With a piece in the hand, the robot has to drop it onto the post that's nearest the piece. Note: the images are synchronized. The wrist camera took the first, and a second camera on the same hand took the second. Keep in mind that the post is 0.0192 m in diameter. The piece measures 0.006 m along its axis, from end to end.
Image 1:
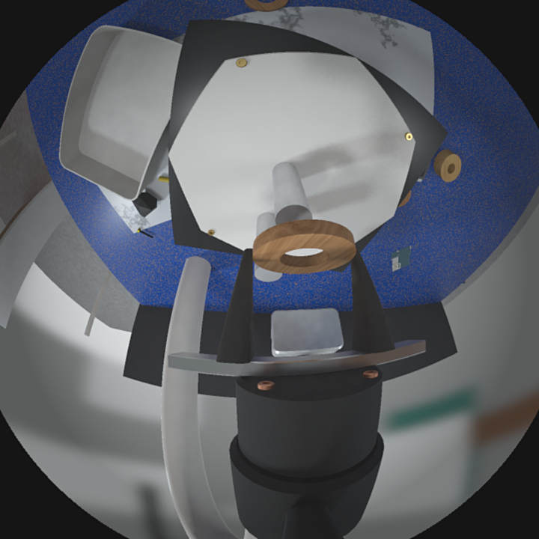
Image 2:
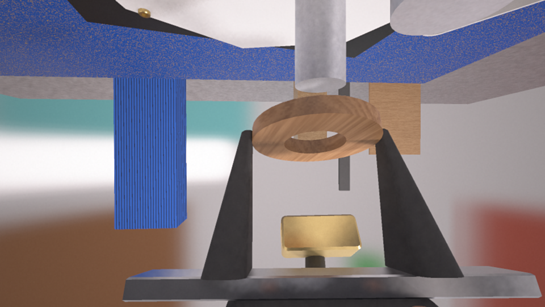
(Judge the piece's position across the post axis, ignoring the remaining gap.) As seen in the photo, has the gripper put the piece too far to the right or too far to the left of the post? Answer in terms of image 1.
It has put it too far to the right.
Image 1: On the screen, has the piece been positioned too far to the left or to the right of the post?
It has been positioned too far to the right.
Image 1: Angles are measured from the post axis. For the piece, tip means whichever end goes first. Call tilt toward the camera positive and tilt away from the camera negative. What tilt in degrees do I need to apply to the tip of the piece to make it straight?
-18°
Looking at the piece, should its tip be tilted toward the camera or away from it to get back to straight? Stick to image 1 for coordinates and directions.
away
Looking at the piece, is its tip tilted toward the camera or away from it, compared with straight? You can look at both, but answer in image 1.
toward
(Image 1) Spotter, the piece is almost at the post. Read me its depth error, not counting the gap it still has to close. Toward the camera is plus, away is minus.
-2.6 mm
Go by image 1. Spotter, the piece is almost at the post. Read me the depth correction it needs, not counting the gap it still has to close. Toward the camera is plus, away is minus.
+2.6 mm
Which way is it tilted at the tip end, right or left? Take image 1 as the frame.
right
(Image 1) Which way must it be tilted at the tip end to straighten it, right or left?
left
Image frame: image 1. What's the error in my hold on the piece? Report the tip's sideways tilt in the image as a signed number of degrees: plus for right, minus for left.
5°
